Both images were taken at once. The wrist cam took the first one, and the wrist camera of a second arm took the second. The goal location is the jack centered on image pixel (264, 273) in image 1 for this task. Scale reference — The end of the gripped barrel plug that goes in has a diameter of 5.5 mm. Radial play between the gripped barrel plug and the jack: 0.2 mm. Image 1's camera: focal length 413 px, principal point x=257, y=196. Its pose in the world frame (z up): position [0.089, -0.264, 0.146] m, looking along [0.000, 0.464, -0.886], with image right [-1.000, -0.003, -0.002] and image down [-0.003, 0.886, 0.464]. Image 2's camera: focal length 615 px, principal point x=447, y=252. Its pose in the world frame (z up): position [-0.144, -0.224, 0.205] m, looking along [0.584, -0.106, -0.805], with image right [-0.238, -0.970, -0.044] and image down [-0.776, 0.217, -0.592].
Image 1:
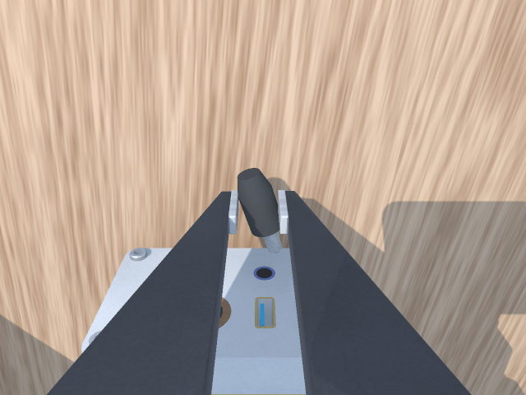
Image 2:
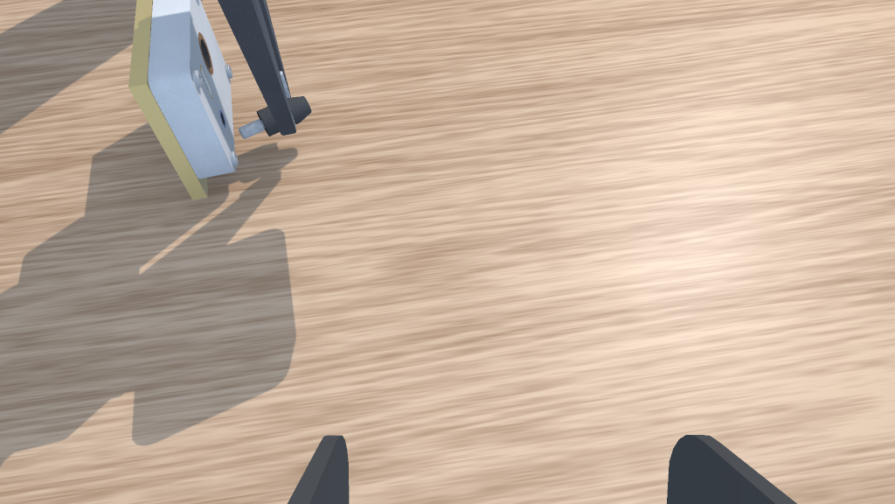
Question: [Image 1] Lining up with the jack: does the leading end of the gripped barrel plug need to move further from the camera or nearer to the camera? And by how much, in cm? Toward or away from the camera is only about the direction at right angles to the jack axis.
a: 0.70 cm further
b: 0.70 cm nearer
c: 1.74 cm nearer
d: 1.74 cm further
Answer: b
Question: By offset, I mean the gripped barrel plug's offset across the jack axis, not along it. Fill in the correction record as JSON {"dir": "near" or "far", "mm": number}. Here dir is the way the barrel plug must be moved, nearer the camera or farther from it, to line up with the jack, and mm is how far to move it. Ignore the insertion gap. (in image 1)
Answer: {"dir": "near", "mm": 7.0}
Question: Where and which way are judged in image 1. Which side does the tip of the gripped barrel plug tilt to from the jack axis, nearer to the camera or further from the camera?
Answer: further
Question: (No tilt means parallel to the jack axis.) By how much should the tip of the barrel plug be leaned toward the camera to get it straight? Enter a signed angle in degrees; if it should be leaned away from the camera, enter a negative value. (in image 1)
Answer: 3°
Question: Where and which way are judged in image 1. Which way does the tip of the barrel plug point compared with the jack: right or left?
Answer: Right
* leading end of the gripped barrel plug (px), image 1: x=275, y=249
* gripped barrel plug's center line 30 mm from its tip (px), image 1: x=251, y=182
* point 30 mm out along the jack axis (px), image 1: x=264, y=200
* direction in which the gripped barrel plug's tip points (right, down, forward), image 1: [0.29, 0.83, 0.48]
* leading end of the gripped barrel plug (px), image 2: x=240, y=134
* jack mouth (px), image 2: x=222, y=118
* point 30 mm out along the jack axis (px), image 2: x=289, y=105
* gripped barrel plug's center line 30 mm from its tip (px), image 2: x=301, y=107
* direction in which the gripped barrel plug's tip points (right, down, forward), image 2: [-0.85, 0.46, -0.24]
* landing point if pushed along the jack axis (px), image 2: x=228, y=136
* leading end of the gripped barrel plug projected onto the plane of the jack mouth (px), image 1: x=275, y=261
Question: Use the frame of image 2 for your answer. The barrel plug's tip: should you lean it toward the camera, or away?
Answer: away
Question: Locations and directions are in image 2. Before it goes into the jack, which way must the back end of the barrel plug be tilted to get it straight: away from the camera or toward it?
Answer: The back end must be tilted 12° toward the camera.
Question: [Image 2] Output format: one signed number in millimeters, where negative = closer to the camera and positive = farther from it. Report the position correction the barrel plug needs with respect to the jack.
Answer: -1.0
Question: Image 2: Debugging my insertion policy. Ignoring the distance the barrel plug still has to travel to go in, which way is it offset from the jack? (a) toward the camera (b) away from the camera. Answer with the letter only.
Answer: b
